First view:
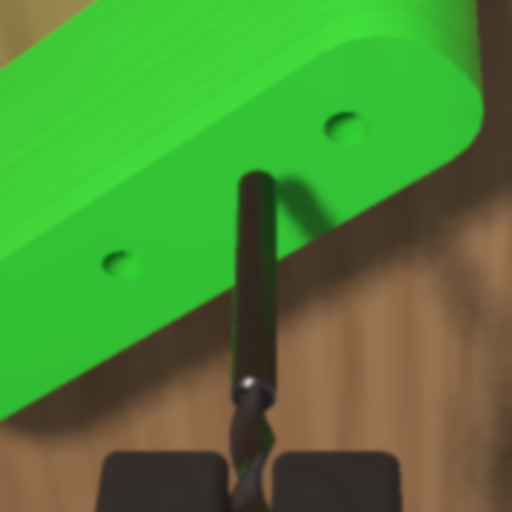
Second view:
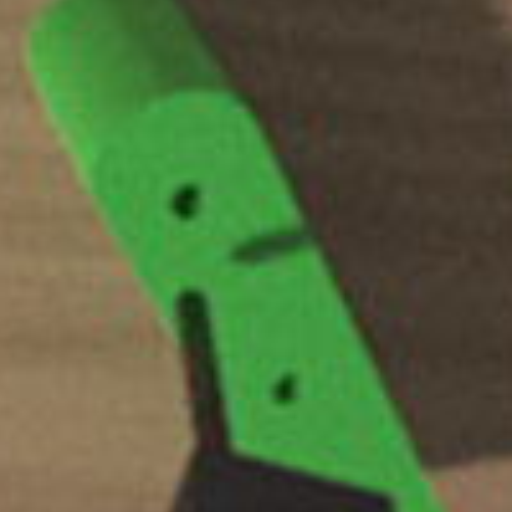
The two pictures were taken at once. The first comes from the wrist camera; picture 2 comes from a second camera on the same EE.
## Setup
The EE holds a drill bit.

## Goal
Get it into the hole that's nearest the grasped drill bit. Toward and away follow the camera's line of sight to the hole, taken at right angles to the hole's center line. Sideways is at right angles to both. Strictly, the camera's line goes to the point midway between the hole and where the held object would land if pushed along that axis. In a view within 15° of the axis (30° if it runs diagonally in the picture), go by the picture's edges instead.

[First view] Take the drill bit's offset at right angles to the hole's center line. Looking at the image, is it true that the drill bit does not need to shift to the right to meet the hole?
No
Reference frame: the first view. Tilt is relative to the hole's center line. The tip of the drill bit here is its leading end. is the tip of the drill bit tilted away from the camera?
yes
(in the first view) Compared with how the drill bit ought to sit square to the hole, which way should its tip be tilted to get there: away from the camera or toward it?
Toward it
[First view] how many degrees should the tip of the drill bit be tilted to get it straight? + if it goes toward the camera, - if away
+13°
